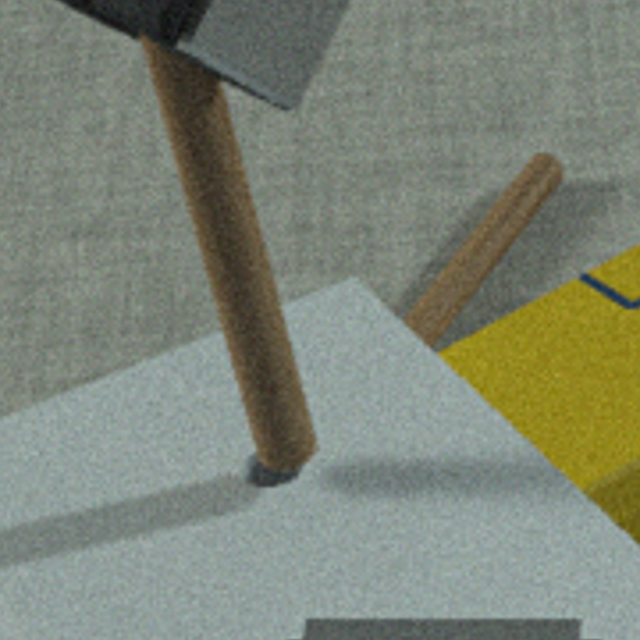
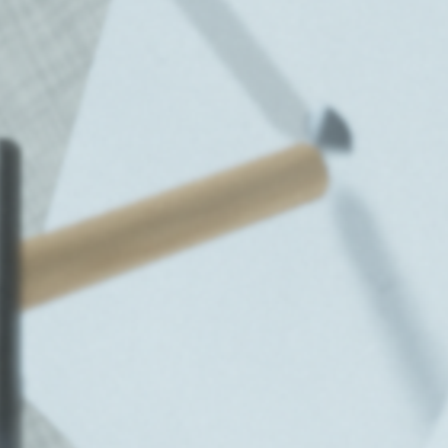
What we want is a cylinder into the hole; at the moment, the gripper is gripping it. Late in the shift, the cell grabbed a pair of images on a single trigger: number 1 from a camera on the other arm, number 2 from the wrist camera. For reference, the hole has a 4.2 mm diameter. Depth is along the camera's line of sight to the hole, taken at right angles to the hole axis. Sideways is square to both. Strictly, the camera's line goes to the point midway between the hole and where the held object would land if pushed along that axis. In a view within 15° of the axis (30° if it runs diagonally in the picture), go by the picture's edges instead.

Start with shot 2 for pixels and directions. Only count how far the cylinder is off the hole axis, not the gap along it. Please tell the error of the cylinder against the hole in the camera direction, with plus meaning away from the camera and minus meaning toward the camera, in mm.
+1 mm
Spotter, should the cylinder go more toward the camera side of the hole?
Yes
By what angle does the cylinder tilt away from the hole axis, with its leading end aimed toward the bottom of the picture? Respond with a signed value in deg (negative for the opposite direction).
5
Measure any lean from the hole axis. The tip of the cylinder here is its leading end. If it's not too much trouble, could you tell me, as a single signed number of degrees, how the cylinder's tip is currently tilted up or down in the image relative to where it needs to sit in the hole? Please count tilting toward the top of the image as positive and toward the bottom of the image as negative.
-5°
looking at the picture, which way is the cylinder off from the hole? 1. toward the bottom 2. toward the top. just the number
1
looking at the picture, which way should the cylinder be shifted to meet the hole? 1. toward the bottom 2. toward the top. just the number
2
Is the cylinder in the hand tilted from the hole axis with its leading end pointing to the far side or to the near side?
Far side
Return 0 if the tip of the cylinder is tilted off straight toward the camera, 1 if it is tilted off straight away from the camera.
1
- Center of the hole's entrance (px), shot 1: (271, 467)
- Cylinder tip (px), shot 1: (289, 457)
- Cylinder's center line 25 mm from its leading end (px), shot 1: (196, 115)
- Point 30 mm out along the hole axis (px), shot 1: (200, 70)
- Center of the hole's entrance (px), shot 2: (329, 134)
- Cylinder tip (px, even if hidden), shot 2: (311, 170)
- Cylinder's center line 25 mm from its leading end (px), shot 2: (34, 272)
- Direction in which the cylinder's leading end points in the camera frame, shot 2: [0.73, -0.16, 0.67]
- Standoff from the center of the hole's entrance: 0.2 cm
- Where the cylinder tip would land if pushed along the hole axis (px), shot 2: (328, 161)
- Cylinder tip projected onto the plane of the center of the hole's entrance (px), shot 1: (293, 477)
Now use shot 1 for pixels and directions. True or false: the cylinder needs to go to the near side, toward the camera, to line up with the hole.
False
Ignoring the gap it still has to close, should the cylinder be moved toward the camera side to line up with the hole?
No
